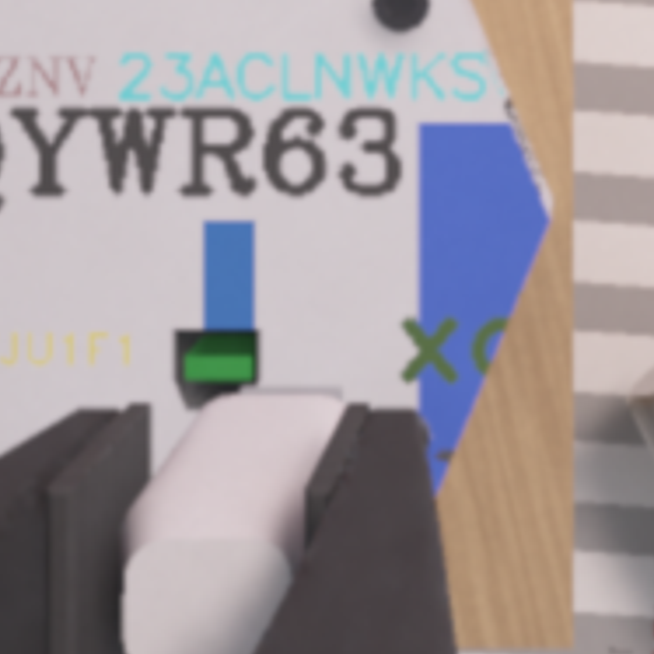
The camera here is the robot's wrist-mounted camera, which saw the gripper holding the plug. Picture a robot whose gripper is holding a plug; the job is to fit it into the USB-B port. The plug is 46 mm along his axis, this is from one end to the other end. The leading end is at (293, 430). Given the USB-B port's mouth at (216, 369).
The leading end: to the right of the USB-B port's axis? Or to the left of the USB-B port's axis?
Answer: right
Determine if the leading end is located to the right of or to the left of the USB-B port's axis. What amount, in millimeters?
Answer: 10.9 mm right
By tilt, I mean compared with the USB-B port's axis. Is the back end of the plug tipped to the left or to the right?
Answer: right
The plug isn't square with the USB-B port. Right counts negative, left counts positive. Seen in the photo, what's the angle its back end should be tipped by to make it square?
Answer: 2°
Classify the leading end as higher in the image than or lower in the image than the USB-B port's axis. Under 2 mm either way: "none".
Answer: none
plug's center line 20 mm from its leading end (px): (263, 493)
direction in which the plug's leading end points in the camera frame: [-0.03, 0.01, 1.00]
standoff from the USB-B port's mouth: 26.5 mm
